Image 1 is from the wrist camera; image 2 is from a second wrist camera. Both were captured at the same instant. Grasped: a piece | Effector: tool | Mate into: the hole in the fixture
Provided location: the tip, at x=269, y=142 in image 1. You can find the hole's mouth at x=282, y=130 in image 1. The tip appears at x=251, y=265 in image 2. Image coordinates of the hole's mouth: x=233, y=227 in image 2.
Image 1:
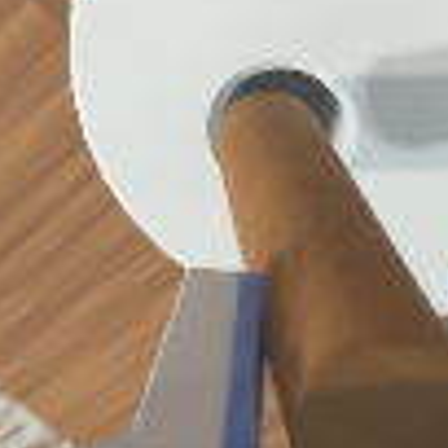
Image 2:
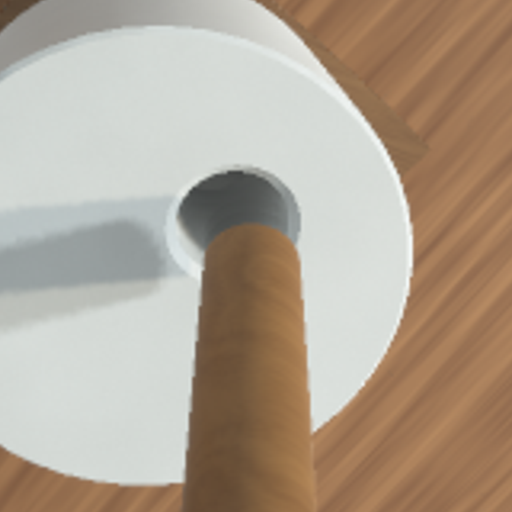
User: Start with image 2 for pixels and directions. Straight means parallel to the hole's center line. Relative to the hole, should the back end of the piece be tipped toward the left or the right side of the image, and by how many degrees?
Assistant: Toward the right side, 9 degrees
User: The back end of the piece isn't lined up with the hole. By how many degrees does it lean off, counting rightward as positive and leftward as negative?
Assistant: -9°
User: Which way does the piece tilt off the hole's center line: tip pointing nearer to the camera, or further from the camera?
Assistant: Nearer
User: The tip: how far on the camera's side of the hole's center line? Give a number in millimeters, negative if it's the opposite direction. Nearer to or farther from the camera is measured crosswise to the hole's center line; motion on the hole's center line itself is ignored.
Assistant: -2.3
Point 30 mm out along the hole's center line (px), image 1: x=278, y=200
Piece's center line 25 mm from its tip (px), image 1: x=289, y=192
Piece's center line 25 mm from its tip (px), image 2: x=250, y=356
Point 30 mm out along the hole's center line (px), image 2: x=256, y=313
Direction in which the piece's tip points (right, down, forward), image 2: [0.04, -0.73, 0.69]
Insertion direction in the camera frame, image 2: [-0.10, -0.67, 0.73]
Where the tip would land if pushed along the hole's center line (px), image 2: x=243, y=236
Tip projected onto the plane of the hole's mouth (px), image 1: x=271, y=119
